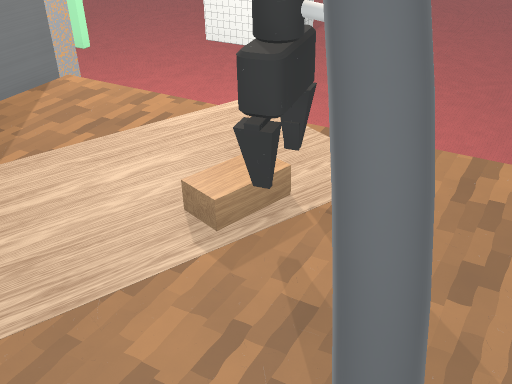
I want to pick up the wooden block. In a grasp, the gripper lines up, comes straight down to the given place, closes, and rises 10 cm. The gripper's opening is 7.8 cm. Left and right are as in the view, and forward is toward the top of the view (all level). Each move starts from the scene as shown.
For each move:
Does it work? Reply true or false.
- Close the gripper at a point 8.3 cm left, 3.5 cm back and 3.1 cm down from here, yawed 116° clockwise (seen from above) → true
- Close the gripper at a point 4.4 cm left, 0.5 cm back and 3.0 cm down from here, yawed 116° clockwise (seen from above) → true
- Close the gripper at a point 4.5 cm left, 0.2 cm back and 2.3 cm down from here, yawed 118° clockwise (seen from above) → true
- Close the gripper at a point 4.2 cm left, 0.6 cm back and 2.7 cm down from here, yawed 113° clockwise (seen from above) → true
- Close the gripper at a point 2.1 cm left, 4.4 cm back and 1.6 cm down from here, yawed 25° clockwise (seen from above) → false
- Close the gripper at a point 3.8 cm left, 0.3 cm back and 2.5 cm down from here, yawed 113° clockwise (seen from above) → true
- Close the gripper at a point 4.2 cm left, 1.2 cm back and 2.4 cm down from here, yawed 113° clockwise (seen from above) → true
